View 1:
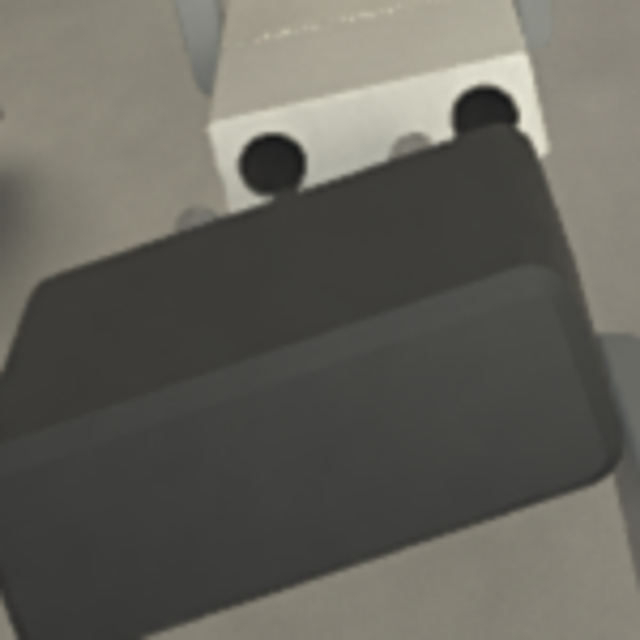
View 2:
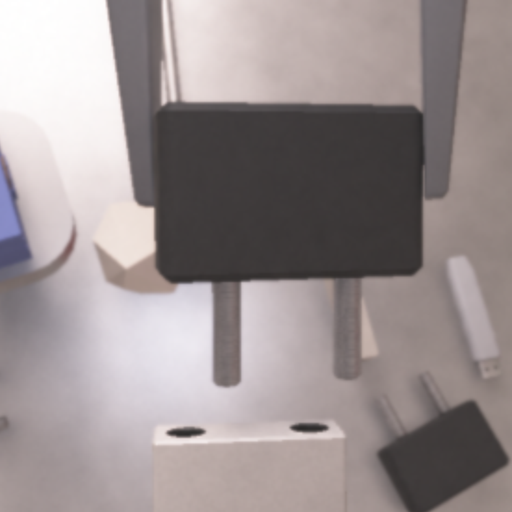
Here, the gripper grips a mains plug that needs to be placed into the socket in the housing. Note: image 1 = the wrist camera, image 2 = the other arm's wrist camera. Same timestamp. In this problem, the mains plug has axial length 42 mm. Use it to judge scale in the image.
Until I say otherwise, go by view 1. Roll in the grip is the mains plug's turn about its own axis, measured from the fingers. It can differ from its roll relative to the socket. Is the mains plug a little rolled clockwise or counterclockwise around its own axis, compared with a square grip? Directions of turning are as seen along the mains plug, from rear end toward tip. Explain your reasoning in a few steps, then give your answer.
Across its tip, its midline runs from [176, 237] to [438, 147]
Square in the fingers, that would run from [168, 192] to [446, 192]
So it's rolled about 20° counterclockwise
Answer: Counterclockwise
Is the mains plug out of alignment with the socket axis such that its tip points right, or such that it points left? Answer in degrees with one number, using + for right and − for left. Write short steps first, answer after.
Tip at [307, 192]
30 mm back along its center line: [297, 378]
If it were straight, that would be at [302, 398]
The difference has a component of 4.2 px left
At about 14.87 px/mm, that's 4.2 / 14.87 = 0.3 mm
Its rear end leans asin(0.3 / 30) = 1° that way, so its tip points right
Answer: 1
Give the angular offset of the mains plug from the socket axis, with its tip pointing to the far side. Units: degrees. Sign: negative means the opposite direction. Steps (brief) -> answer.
If it were straight, the mains plug would be seen about 26° from end-on
It's seen about 23° from end-on
Its rear end leans 26 - 23 = 3° to the near side, so its tip points to the far side
Answer: 3
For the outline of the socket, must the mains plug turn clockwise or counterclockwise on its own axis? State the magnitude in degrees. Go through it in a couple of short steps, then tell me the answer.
Across its tip, its midline runs from [176, 237] to [438, 147]
Matched to the socket, that would run from [172, 222] to [442, 161]
So it's rolled about 6° counterclockwise
Answer: Clockwise, 6°
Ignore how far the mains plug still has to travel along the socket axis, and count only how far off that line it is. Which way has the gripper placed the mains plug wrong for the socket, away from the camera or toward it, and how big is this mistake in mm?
Away from the camera, 0.9 mm.
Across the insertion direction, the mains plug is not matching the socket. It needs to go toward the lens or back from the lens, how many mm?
Toward the lens, 0.9 mm.
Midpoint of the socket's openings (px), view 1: [378, 141]
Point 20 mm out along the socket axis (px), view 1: [385, 254]
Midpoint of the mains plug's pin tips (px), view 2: [288, 380]
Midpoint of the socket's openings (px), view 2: [248, 429]
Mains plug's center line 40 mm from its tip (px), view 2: [287, 119]
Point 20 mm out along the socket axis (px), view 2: [246, 299]
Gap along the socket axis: 7.4 mm
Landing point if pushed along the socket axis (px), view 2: [288, 429]
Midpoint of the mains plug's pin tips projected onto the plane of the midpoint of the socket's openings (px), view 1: [308, 153]
